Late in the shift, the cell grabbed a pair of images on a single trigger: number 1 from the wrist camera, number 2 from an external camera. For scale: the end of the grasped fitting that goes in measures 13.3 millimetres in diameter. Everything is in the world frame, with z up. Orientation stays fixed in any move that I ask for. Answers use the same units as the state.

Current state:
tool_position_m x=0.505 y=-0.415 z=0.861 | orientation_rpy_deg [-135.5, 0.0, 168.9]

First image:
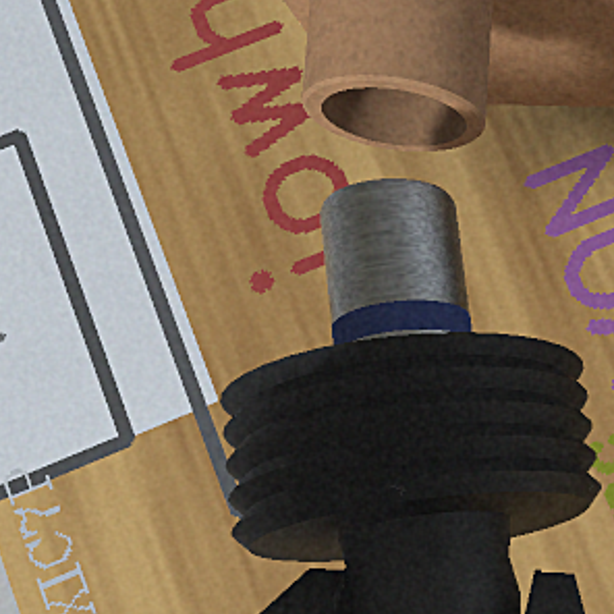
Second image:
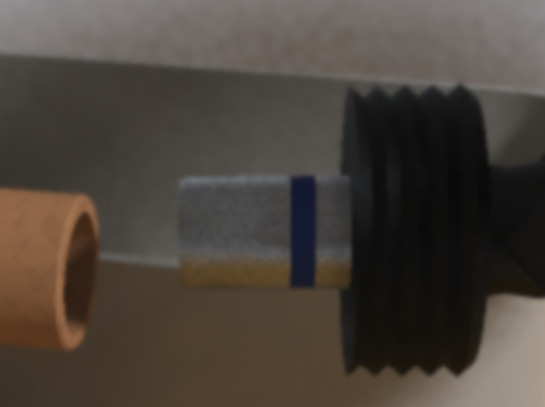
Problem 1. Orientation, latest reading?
[-135.5, 0.0, 168.9]
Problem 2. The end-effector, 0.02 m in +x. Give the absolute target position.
x=0.525 y=-0.415 z=0.861
